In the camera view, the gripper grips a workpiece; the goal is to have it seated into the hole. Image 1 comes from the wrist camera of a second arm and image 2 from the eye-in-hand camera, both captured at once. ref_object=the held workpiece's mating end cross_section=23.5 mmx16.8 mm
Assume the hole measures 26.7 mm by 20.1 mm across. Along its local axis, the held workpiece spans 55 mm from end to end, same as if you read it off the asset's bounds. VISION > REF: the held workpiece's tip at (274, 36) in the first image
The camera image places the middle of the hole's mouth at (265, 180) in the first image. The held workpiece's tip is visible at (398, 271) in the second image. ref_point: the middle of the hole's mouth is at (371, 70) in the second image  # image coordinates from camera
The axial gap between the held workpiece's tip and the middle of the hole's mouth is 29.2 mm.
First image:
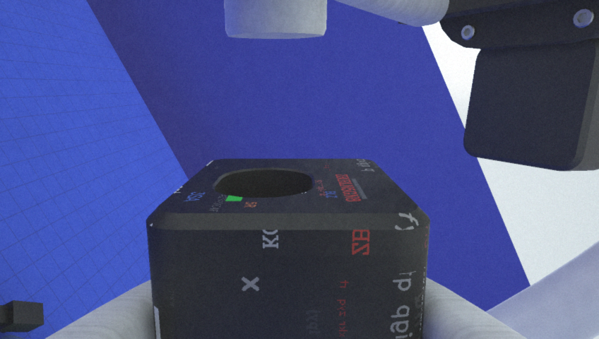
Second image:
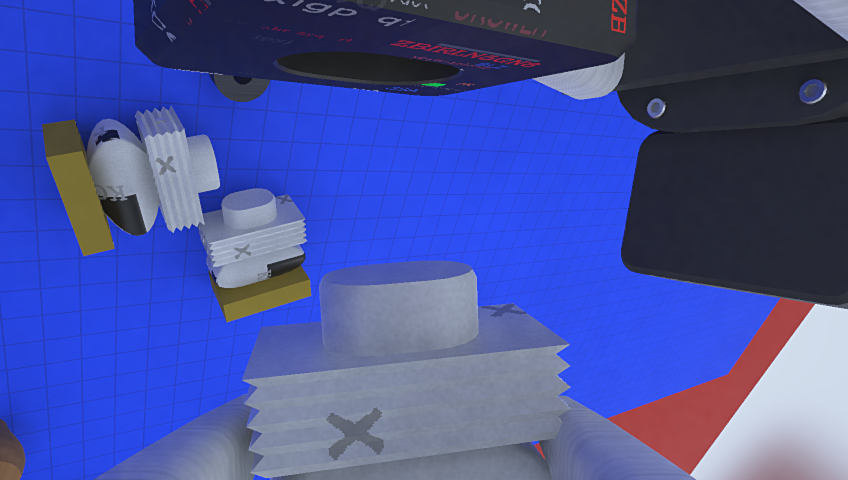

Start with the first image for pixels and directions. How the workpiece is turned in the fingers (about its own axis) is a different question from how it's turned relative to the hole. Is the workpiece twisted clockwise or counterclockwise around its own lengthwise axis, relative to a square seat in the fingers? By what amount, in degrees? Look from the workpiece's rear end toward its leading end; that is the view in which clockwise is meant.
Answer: 10° clockwise

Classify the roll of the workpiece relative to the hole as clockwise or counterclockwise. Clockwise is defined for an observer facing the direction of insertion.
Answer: counterclockwise

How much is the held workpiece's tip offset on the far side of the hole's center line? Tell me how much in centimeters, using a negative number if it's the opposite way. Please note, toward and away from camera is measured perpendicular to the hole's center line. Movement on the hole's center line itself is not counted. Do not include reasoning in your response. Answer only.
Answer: -0.33

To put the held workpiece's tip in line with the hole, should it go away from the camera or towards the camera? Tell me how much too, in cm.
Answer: 0.33 cm away

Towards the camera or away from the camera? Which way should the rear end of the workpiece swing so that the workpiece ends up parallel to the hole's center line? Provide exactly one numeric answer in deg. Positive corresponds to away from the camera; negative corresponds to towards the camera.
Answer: +4

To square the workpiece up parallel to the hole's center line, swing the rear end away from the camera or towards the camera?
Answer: away

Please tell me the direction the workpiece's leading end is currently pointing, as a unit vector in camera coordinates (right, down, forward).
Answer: [-0.01, 0.96, 0.27]

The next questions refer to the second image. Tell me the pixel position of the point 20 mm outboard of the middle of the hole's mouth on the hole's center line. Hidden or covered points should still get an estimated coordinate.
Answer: (371, 209)

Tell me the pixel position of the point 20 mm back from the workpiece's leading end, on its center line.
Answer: (405, 399)

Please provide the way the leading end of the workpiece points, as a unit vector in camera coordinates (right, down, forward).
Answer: [-0.05, -0.99, -0.14]

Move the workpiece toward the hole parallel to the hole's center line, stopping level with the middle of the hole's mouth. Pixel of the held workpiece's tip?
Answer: (399, 70)

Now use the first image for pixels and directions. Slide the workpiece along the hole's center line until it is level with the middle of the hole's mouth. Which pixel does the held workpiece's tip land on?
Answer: (276, 183)

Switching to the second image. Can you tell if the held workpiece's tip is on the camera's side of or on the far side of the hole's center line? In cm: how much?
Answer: 0.06 cm to the camera's side

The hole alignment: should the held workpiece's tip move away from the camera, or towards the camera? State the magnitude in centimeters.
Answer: 0.06 cm away

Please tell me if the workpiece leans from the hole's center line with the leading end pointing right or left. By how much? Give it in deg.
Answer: 3° left
